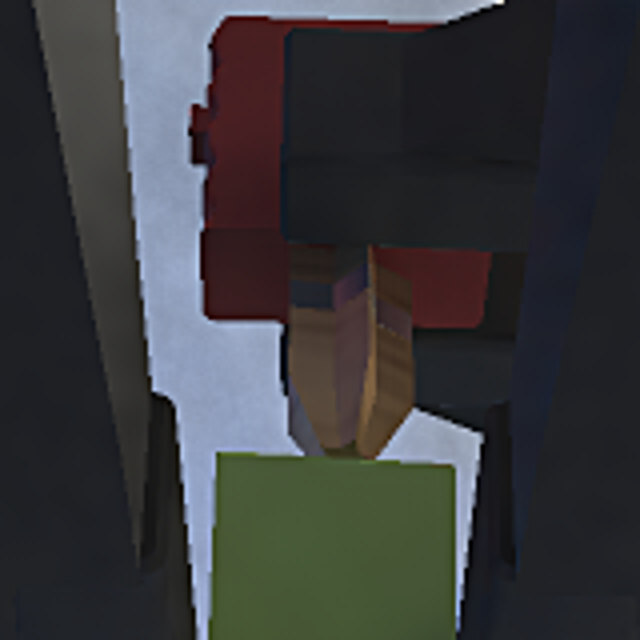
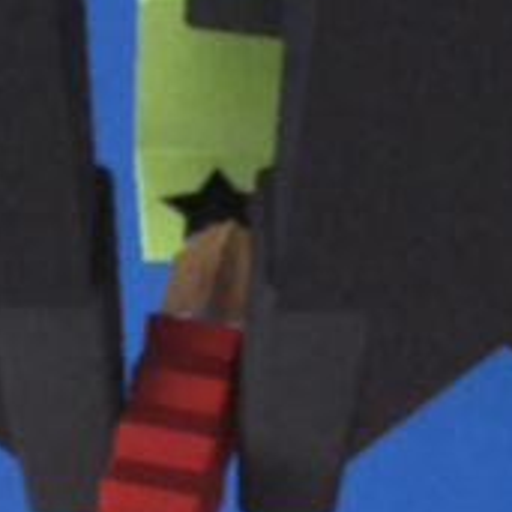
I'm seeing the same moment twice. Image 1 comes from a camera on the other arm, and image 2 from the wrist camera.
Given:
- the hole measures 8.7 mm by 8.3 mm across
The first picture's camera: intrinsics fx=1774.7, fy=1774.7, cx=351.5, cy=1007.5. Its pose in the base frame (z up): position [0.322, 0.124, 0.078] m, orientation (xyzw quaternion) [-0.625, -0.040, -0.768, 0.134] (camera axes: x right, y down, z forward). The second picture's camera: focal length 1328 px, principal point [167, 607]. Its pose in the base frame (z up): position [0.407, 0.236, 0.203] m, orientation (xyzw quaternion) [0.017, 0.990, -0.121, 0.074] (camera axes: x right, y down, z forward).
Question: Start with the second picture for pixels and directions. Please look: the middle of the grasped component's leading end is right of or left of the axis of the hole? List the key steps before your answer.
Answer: Leading end at [232, 232], hole at [217, 210]
Gap along the axis ≈ 3.0 mm
Pushed straight in, it lands at [232, 203]
Its miss has a component of 14.2 px right
Scale that way ≈ 11.96 px/mm
Offset = 14.2 / 11.96 = 1.2 mm
So: Right
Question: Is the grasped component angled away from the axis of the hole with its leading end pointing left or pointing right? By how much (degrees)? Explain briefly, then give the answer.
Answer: Leading end at [232, 232]
20 mm back along its center line: [181, 438]
If it were straight, that would be at [234, 441]
The difference has a component of 52.8 px left
At about 13.07 px/mm, that's 52.8 / 13.07 = 4.0 mm
Its rear end leans asin(4.0 / 20) = 12° that way, so its leading end points right
So: 12 degrees right
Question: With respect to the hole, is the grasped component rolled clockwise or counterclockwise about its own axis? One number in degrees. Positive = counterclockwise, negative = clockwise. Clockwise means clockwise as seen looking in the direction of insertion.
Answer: -2
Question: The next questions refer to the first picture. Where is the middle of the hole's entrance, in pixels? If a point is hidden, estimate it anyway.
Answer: [329, 514]
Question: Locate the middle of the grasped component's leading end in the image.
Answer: [344, 460]
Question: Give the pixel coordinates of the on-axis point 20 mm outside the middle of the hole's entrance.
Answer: [336, 234]
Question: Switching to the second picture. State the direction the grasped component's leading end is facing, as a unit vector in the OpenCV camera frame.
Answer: [0.21, -0.90, 0.38]
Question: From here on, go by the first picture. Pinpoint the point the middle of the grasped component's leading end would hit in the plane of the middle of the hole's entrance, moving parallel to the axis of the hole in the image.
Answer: [343, 504]
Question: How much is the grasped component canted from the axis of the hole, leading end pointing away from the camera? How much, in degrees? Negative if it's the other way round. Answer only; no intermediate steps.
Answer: -12
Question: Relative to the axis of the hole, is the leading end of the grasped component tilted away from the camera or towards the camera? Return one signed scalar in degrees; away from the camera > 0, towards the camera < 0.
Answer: -12
